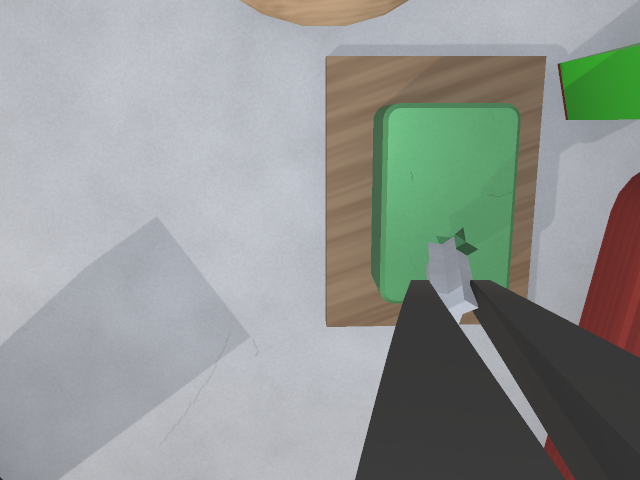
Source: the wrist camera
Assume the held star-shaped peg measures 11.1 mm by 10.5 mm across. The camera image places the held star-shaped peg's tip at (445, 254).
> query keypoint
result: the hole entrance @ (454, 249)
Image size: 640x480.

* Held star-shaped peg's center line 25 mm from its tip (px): (451, 304)
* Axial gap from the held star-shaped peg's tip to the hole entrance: 7.9 mm
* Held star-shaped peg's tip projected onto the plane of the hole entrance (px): (437, 248)
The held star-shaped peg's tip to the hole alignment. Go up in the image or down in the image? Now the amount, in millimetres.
Down, 0.4 mm
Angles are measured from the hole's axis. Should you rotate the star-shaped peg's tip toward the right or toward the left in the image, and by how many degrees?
Toward the left, 11°
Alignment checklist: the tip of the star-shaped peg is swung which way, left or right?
right
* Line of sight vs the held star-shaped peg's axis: 27°
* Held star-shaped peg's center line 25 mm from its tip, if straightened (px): (474, 281)
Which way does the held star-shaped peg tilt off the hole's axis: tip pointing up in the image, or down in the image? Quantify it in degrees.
Up, 13°
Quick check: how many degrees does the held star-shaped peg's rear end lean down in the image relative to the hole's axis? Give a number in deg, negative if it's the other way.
13
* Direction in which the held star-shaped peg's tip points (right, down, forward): [0.15, -0.42, 0.89]
